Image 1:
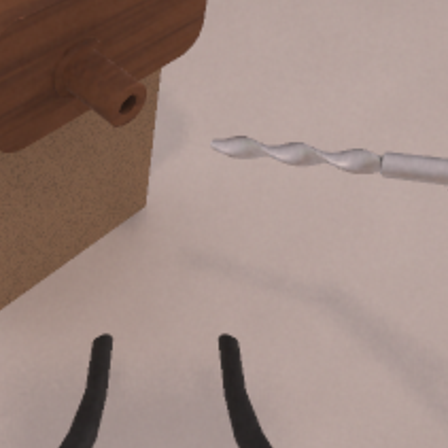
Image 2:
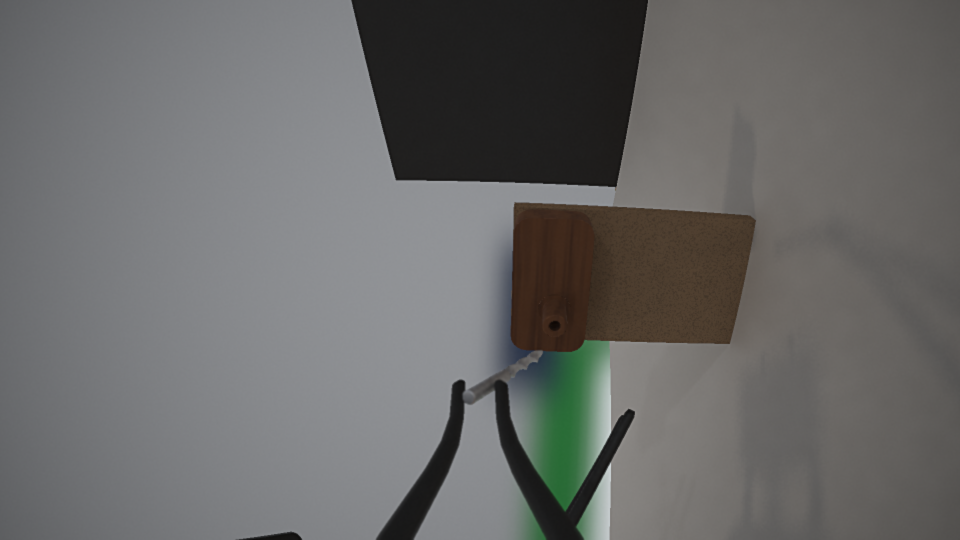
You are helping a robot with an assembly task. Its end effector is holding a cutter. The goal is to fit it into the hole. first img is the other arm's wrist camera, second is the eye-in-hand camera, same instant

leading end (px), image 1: (215, 144)
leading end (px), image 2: (538, 354)

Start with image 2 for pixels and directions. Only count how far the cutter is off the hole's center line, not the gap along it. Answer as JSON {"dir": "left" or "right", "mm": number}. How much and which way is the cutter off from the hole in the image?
{"dir": "left", "mm": 6.8}
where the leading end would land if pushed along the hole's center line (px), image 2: (539, 325)
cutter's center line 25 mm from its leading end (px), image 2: (514, 370)
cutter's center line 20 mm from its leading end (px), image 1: (313, 155)
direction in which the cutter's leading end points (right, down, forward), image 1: [-0.86, -0.12, 0.49]
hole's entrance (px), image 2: (554, 326)
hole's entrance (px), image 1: (129, 106)
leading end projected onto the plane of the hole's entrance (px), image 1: (131, 82)

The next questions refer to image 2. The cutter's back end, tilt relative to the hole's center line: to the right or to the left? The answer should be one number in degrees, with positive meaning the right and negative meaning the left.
-19.7

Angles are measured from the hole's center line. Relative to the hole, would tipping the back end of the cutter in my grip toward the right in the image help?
Yes
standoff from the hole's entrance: 23.8 mm
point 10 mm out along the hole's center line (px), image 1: (162, 131)

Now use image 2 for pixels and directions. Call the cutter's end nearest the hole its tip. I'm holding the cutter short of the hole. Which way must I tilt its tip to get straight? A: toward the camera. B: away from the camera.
A

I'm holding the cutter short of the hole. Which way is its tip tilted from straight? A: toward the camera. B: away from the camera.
B

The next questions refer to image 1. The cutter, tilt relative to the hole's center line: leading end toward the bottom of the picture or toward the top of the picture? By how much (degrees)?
down, 26.5°

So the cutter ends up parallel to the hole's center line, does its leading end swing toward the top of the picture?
yes
